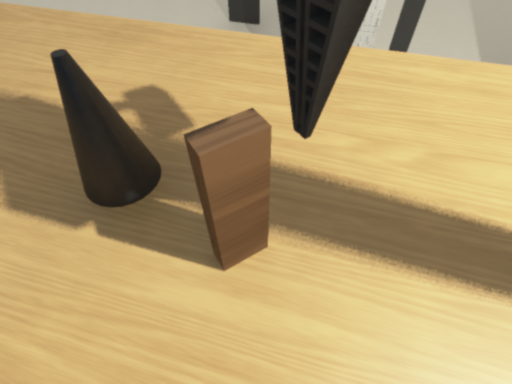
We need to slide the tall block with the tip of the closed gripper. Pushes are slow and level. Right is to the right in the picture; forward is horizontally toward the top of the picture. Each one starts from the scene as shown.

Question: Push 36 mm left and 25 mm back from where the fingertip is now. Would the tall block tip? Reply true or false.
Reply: true

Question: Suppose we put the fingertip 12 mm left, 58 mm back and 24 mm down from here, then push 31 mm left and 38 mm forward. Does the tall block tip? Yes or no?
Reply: Yes
